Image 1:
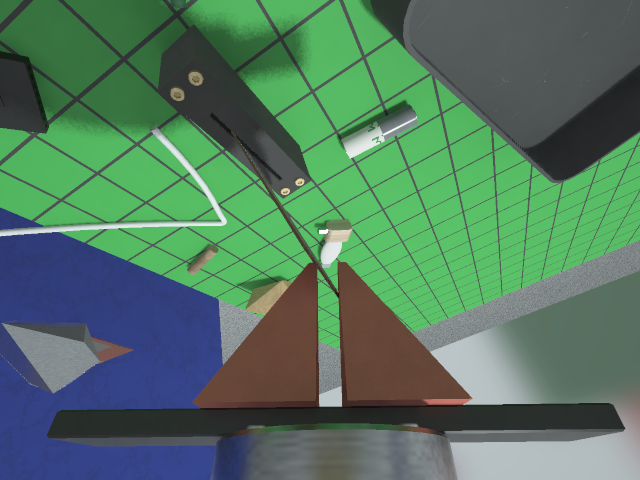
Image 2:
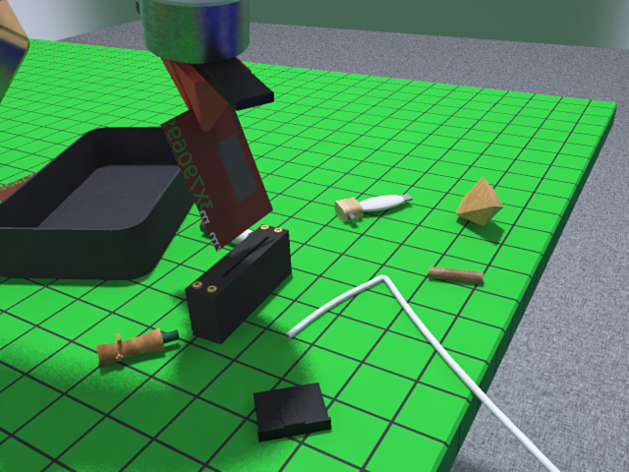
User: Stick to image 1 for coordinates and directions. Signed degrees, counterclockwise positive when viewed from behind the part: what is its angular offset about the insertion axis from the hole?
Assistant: -12

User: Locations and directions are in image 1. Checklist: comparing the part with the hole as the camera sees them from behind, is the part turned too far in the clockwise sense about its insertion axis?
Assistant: Yes

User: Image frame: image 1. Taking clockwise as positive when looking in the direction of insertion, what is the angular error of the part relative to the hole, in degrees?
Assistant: 12°

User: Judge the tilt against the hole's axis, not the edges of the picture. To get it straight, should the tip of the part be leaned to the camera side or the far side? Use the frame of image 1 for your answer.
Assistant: Lean it 12° to the camera side.

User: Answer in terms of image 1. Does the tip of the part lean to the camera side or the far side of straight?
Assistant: It leans to the far side, by 12°.

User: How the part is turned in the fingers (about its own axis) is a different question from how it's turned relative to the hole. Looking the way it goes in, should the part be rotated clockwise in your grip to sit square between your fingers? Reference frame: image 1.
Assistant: Yes

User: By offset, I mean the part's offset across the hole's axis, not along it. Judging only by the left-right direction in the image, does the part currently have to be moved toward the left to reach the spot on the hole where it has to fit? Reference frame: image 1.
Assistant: Yes

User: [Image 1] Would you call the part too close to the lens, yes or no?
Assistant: No

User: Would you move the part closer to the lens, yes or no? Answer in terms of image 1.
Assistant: Yes

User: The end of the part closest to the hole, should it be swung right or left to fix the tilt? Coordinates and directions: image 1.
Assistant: It should be swung right.
